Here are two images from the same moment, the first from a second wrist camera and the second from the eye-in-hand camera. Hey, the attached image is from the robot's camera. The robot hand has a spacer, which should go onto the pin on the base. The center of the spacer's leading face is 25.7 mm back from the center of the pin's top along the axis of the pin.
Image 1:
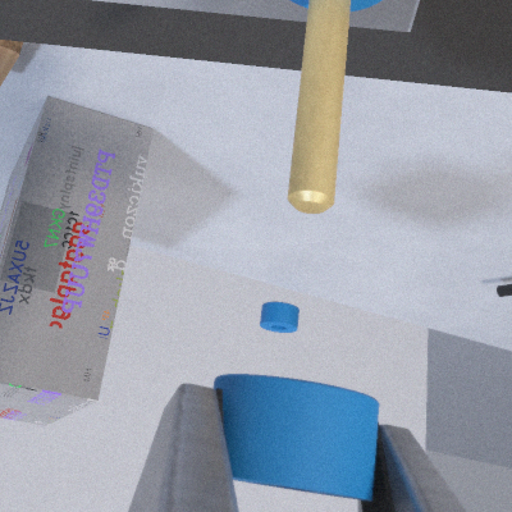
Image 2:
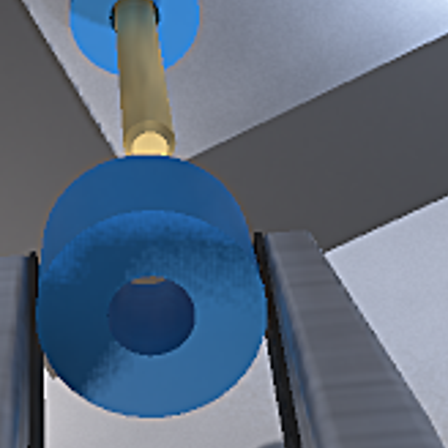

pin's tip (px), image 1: [310, 207]
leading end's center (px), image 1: [296, 390]
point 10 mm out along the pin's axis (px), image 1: [303, 272]
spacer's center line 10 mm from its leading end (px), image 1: [286, 468]
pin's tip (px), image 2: [150, 148]
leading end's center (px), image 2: [145, 248]
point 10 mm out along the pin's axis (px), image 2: [154, 189]
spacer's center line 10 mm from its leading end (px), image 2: [150, 302]
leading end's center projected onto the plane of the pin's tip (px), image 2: [134, 131]
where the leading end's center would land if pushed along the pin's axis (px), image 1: [312, 216]

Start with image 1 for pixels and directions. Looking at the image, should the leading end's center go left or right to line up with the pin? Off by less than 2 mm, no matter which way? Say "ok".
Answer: ok

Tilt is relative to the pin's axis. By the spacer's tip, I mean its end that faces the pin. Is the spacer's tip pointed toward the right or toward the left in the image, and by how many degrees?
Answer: Toward the right, 2°

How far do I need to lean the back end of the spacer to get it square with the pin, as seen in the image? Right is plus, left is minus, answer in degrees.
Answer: 2°

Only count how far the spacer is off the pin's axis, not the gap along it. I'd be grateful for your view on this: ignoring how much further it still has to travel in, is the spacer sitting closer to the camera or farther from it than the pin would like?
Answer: farther

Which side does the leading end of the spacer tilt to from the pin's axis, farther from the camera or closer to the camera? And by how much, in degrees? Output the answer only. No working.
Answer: 4 degrees closer
